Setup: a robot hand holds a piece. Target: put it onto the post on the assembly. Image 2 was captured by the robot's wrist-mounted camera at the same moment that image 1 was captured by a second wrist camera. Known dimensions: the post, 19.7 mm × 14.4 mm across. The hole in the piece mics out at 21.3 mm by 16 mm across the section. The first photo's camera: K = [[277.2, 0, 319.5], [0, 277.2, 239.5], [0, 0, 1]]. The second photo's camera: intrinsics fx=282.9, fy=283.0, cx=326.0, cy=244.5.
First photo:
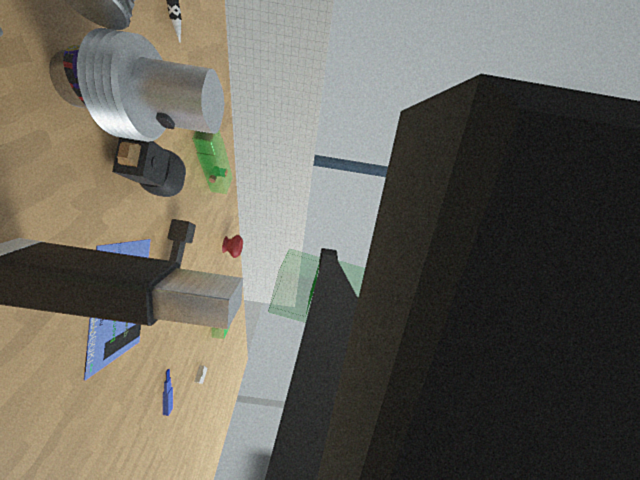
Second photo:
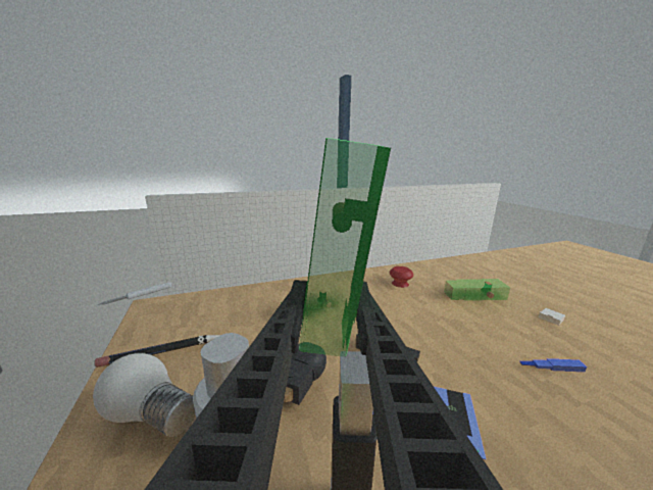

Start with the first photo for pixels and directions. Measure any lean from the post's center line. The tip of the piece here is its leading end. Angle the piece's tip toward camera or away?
away
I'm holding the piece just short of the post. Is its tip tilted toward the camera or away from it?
Toward the camera.
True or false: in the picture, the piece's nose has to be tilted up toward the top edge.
False
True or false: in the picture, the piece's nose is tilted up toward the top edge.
True
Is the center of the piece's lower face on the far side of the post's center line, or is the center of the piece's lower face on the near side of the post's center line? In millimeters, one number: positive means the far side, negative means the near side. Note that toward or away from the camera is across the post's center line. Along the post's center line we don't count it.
-9
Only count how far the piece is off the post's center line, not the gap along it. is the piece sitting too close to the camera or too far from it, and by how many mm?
too close to the camera, 9 mm
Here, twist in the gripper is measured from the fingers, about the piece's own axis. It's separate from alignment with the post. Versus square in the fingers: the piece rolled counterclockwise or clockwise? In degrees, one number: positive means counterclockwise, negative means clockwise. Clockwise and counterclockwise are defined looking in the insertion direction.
-0.1
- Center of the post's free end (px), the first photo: [235, 302]
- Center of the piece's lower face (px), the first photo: [279, 278]
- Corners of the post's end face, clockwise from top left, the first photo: [243, 276], [241, 304], [227, 330], [229, 299]
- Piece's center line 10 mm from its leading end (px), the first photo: [302, 284]
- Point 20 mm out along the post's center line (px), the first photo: [282, 308]
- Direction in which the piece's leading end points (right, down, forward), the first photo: [-0.96, -0.28, -0.03]
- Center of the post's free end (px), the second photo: [356, 366]
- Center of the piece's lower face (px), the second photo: [323, 334]
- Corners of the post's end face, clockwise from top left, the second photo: [340, 351], [369, 352], [375, 384], [341, 383]
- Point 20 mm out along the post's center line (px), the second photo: [358, 328]
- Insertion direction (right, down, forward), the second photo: [-0.01, 0.95, 0.32]
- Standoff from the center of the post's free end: 17 mm
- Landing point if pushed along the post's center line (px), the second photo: [323, 367]
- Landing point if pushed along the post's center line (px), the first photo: [237, 271]
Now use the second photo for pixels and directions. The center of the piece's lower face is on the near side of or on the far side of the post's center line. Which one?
Near side
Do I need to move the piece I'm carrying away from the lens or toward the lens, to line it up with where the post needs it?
I need to move it away from the lens.
